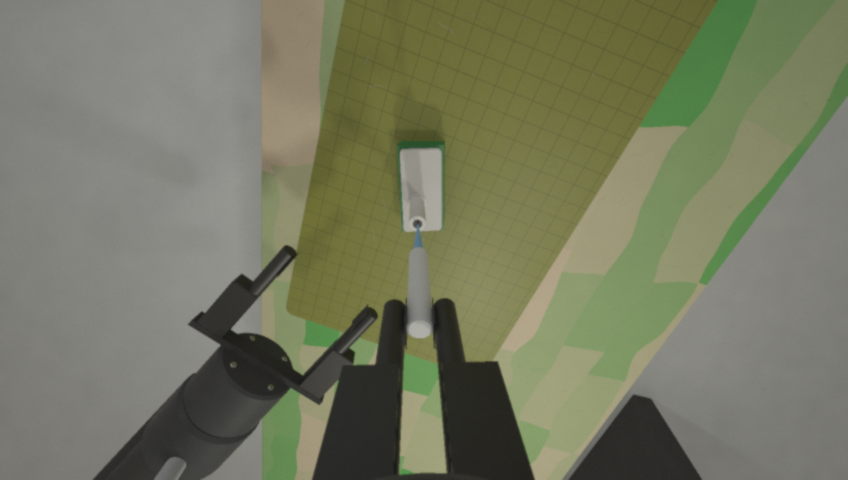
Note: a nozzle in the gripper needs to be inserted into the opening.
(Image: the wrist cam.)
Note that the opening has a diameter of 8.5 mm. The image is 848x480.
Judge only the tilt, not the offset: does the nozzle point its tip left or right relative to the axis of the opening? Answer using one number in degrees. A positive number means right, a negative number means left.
0
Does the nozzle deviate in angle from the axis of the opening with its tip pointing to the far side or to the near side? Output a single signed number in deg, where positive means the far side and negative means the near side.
0
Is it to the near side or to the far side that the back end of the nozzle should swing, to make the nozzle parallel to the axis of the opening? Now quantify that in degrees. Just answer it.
0°
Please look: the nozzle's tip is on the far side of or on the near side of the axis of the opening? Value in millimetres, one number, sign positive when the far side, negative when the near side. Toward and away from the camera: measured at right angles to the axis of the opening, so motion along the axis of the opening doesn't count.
-1.0
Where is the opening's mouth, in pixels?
(417, 224)
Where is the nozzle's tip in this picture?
(417, 225)
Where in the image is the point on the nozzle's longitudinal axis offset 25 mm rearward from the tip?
(418, 237)
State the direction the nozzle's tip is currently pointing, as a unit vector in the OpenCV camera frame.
[-0.02, -0.42, 0.91]
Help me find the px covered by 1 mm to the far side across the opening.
1.1
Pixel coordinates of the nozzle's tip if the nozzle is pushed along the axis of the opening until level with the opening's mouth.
(417, 223)
